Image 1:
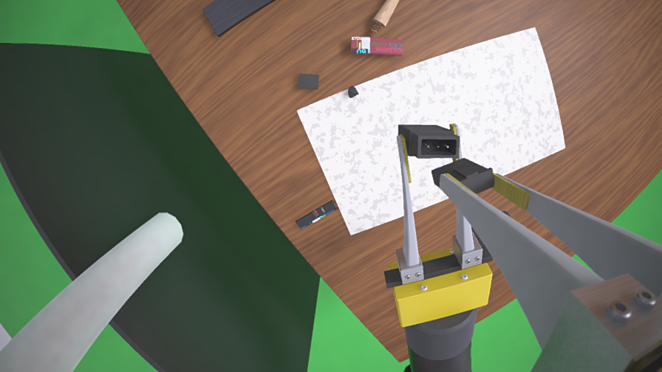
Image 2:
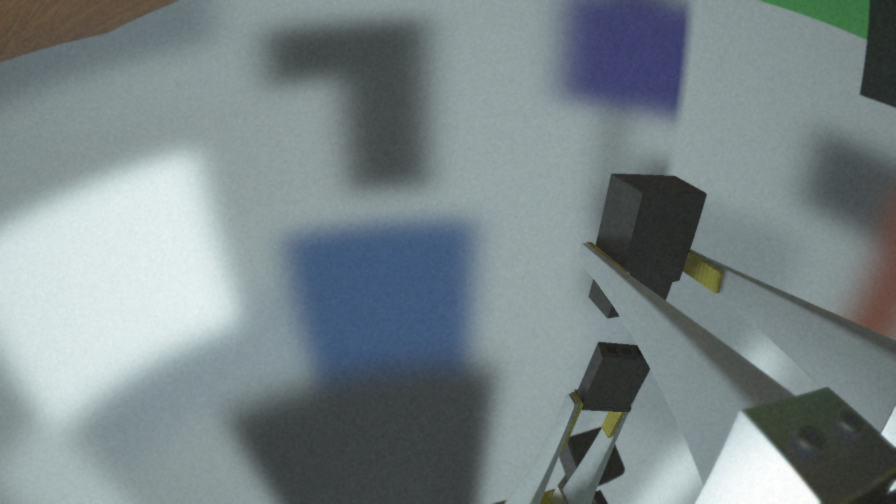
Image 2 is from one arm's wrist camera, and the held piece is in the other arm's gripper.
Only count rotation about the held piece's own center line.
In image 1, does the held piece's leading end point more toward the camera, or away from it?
away

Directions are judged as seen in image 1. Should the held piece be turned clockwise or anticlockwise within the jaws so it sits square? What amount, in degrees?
clockwise, 19°

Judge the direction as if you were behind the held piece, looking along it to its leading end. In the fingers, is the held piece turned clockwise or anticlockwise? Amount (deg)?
anticlockwise, 19°
